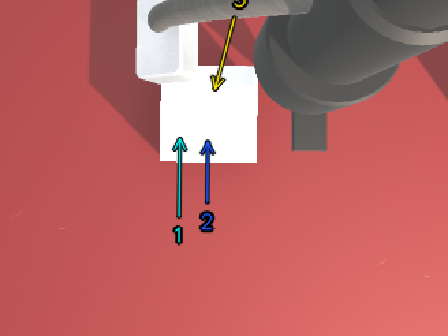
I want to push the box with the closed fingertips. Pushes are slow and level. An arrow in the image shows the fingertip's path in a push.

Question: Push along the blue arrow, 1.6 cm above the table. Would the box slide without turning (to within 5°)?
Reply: Yes
